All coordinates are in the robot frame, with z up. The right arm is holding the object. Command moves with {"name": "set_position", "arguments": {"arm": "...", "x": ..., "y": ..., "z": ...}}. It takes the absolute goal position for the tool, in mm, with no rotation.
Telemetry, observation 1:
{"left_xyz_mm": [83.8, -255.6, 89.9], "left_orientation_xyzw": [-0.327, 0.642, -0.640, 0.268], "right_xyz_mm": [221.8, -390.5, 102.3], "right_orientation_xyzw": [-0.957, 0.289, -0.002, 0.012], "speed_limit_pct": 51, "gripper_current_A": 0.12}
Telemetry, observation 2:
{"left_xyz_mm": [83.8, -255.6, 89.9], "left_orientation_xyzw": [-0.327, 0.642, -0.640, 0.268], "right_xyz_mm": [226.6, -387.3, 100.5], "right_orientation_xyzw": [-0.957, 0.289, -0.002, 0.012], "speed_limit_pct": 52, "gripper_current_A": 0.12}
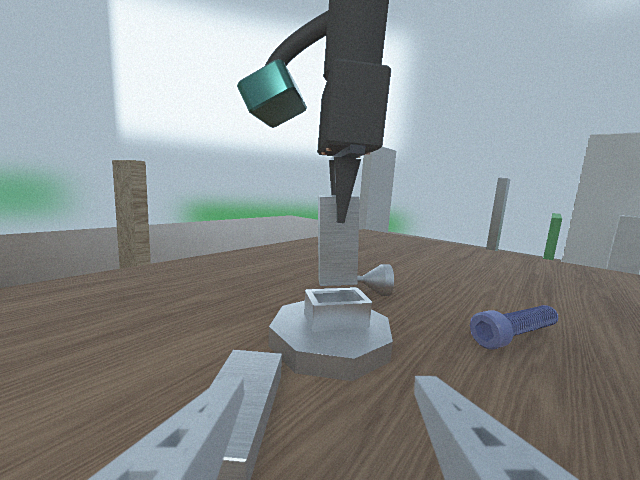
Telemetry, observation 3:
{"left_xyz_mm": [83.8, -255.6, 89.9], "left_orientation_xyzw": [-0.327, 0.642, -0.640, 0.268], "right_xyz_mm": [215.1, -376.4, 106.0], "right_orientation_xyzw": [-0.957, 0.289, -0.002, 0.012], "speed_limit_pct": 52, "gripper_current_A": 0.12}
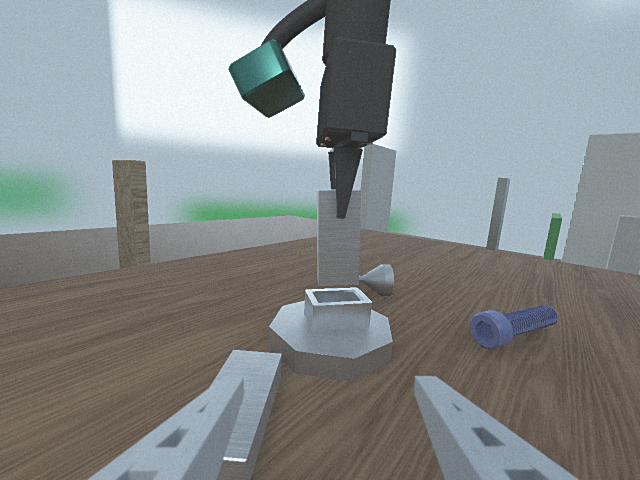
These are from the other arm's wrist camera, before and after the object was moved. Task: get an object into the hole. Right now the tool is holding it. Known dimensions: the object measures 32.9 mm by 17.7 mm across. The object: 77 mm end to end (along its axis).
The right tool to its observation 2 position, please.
{"name": "set_position", "arguments": {"arm": "right", "x": 226.6, "y": -387.3, "z": 100.5}}
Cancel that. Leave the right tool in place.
{"name": "set_position", "arguments": {"arm": "right", "x": 215.1, "y": -376.4, "z": 106.0}}
